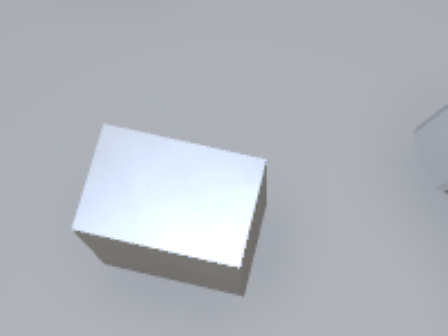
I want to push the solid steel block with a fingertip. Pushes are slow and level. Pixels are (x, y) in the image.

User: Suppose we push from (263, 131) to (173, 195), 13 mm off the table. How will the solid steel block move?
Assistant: It slides, and turns counterclockwise by about 35° (seen from above).
